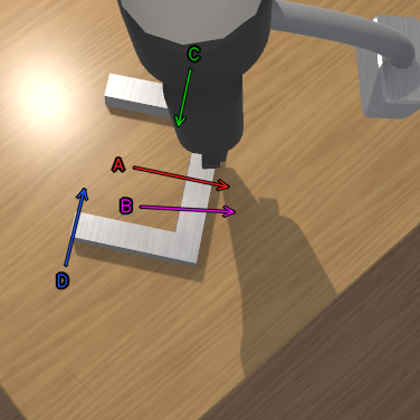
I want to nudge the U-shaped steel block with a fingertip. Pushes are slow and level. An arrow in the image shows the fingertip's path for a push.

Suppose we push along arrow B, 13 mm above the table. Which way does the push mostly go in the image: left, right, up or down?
right

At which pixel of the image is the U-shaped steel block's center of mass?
(167, 171)

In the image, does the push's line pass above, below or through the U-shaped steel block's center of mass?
Below it

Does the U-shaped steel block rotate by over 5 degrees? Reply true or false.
true
